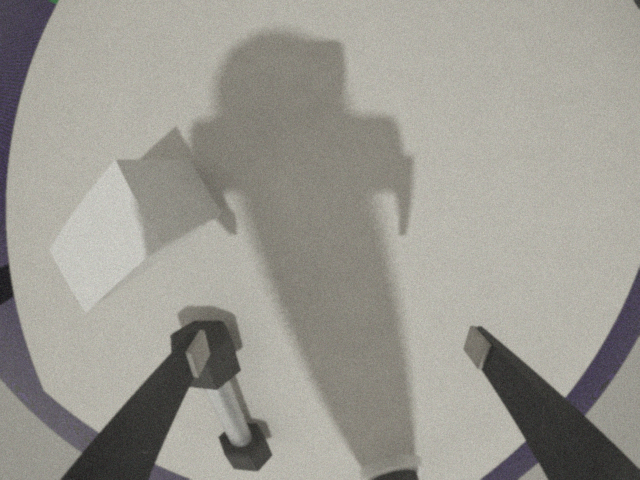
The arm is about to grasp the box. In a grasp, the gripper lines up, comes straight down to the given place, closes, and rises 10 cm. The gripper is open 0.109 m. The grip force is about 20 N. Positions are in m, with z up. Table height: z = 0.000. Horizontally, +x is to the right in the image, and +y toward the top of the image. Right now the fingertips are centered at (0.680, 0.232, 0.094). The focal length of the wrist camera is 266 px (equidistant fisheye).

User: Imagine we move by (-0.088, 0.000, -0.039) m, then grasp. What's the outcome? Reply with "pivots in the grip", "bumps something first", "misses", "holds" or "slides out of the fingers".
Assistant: bumps something first

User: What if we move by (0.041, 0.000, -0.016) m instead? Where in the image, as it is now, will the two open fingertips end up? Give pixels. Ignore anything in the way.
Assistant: (308, 326) and (513, 310)

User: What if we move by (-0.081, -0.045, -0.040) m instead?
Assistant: (138, 346) and (288, 364)

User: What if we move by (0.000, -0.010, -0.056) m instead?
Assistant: (242, 301) and (420, 300)
